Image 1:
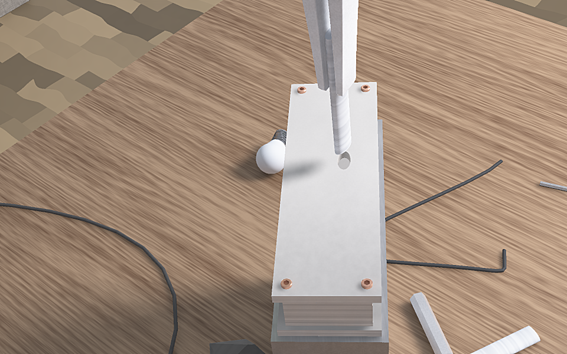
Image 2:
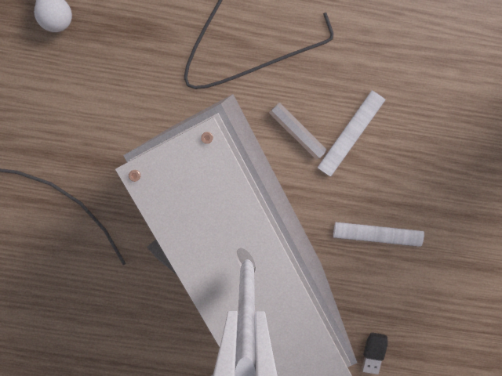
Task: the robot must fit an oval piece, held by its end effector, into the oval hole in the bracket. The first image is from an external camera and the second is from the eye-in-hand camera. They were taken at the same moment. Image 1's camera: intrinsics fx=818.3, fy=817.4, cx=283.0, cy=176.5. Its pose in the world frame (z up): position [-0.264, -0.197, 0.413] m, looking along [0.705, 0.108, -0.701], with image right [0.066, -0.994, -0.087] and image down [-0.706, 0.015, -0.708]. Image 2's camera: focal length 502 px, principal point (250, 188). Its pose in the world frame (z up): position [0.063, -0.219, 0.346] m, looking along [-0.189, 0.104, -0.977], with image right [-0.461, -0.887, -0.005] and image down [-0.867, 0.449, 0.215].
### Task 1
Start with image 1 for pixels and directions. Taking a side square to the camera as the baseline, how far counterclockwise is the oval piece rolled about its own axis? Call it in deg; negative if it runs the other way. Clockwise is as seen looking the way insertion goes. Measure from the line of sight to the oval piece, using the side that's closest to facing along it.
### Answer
-32
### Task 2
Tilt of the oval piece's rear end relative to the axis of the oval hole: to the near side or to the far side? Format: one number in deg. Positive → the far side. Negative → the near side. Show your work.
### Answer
Tip at (343, 146)
20 mm back along its center line: (340, 112)
If it were straight, that would be at (341, 111)
The difference has a component of 1.2 px to the near side
At about 1.54 px/mm, that's 1.2 / 1.54 = 0.8 mm
Its rear end leans asin(0.8 / 20) = 2° that way, so its tip points to the far side
Answer: -2
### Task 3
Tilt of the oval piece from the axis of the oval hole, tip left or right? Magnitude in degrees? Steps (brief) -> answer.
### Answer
Tip at (343, 146)
20 mm back along its center line: (340, 112)
If it were straight, that would be at (341, 111)
The difference has a component of 0.8 px left
At about 2.39 px/mm, that's 0.8 / 2.39 = 0.3 mm
Its rear end leans asin(0.3 / 20) = 1° that way, so its tip points right
Answer: right, 1°
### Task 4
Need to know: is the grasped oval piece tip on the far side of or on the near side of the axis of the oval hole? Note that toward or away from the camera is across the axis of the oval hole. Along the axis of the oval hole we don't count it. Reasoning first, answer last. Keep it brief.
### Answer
Image 1: tip at (343, 146), oval hole at (343, 160)
Image 2: tip at (247, 273), oval hole at (245, 261)
Let g be the gap along the axis, d the offset away from image 1's camera, and s the offset to the right in image 1
s ≈ -0.1 mm
In image 1 it looks 6.1 mm out along the axis: 0.72 g + 0.69 d = 6.1
In image 2 it looks 4.5 mm out along the axis: 0.35 g - 0.79 d - 0.5 s = 4.5
Solving: g = 9.7 mm, d = -1.3 mm
Answer: near side
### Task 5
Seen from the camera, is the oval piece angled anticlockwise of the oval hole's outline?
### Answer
No
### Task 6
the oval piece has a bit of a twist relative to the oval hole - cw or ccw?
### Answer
cw
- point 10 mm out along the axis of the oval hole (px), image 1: (343, 143)
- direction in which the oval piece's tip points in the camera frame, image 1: [0.10, 0.68, 0.73]
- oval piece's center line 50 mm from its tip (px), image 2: (245, 348)
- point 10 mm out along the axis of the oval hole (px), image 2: (245, 270)
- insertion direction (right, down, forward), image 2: [0.01, -0.22, 0.98]
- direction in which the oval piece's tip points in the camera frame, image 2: [0.00, -0.26, 0.97]
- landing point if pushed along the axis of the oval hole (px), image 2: (247, 264)
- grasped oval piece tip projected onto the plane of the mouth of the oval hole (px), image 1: (343, 162)
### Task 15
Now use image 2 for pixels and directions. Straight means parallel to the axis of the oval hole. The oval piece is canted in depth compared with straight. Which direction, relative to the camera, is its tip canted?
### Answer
Toward the camera
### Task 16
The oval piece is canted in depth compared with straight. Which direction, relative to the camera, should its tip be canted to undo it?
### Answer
Away from the camera
